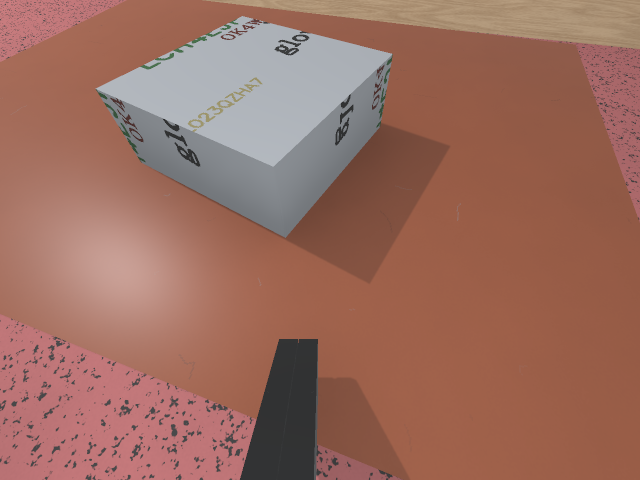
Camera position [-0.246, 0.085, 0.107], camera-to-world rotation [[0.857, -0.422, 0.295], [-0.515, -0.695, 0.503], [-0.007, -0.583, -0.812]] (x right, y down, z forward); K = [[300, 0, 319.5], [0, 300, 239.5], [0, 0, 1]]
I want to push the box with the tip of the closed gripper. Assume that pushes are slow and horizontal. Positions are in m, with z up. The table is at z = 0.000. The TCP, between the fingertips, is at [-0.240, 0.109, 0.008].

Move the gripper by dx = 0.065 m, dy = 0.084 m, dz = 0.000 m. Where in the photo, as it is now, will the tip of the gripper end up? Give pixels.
[330, 149]

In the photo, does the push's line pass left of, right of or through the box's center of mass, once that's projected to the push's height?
Right of it

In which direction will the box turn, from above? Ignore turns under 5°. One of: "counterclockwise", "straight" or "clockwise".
counterclockwise
